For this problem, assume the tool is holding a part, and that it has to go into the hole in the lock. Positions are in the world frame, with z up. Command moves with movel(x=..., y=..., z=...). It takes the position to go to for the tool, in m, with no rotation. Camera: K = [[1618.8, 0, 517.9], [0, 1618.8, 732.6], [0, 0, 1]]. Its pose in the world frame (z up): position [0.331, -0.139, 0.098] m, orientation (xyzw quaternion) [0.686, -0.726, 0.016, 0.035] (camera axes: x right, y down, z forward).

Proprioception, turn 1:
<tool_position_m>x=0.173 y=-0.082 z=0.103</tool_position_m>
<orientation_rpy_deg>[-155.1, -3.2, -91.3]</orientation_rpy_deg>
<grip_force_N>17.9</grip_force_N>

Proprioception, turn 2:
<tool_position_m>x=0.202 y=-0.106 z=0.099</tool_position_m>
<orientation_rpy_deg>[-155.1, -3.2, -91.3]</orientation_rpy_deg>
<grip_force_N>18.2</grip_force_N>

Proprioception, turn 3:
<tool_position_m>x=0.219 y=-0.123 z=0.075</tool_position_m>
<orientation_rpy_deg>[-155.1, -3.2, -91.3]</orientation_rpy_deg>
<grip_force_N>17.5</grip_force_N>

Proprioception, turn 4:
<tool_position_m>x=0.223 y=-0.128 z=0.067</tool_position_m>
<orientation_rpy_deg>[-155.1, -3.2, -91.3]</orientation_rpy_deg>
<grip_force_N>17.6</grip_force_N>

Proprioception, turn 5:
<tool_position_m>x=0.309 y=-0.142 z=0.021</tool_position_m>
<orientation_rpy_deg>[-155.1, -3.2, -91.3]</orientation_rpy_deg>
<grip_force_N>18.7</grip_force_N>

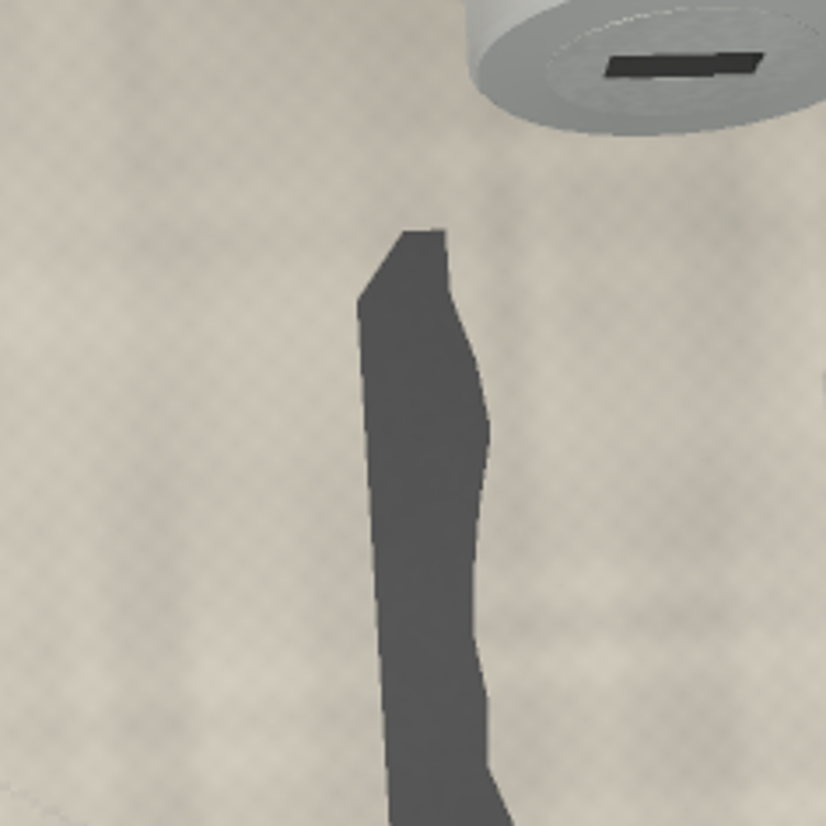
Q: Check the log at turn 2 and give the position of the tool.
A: x=0.202 y=-0.106 z=0.099
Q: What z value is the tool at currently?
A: 0.021 m
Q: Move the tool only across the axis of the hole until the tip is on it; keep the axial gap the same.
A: movel(x=0.309, y=-0.154, z=0.023)
